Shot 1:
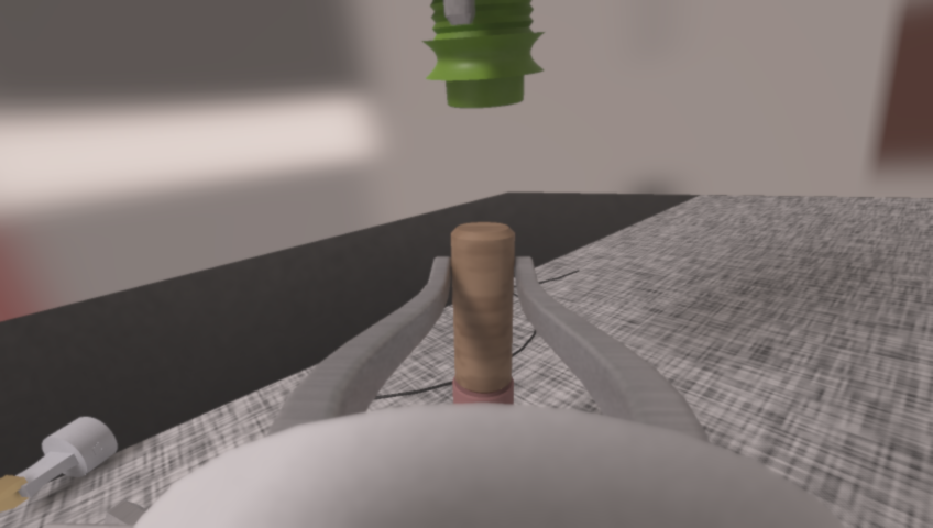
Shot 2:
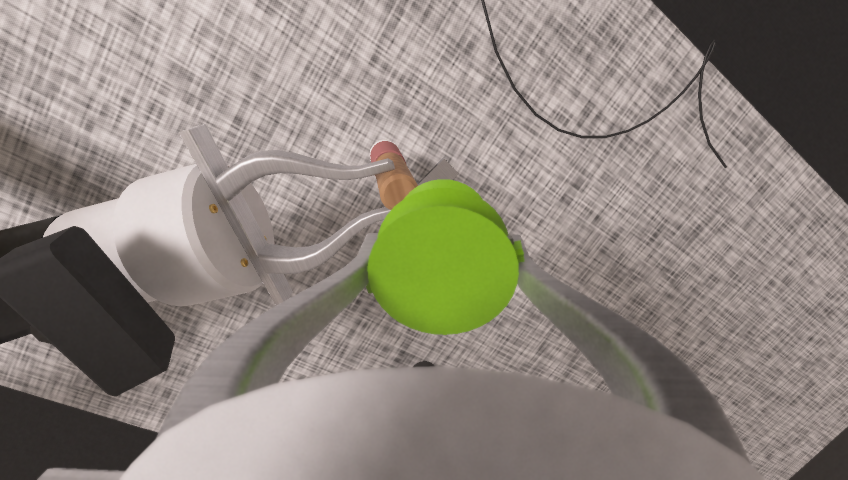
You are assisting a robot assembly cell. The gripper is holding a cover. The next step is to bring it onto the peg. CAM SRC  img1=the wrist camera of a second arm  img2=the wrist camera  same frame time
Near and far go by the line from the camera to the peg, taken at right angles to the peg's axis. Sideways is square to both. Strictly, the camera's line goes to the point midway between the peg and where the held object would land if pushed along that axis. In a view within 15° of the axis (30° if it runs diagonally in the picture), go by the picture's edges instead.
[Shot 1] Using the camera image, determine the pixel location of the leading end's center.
(485, 102)

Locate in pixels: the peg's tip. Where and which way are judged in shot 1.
(482, 227)

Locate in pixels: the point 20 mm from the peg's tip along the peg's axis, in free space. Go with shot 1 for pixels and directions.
(482, 163)

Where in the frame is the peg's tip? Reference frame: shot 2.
(400, 194)

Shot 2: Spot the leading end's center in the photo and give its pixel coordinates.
(442, 216)

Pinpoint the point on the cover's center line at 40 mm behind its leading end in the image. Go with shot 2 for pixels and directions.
(442, 264)

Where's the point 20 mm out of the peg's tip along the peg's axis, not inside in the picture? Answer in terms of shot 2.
(405, 208)

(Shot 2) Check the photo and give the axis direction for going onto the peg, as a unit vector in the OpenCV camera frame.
[-0.18, -0.43, 0.89]

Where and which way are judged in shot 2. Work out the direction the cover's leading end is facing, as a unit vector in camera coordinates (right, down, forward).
[0.05, -0.45, 0.89]

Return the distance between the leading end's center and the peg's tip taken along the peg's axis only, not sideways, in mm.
39 mm

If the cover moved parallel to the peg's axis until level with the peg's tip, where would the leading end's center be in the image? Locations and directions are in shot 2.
(425, 188)

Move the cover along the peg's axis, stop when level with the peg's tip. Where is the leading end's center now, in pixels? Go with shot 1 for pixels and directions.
(485, 219)

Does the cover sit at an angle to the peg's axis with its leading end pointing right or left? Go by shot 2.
Right

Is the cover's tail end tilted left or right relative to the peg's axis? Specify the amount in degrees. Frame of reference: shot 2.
Left, 13°
